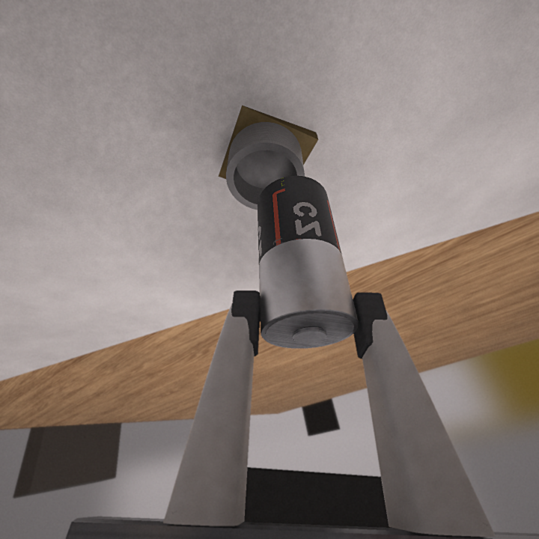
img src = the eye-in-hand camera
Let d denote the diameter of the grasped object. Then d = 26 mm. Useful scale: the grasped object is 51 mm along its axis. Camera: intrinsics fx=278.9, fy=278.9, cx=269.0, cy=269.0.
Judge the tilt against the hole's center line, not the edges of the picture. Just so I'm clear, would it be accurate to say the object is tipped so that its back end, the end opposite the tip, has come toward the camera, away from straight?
No
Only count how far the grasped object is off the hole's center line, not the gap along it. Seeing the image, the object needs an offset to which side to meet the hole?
The left
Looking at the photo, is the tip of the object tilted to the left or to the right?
To the left.
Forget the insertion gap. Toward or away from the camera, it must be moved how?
Away from the camera
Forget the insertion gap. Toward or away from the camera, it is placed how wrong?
Too much toward the camera
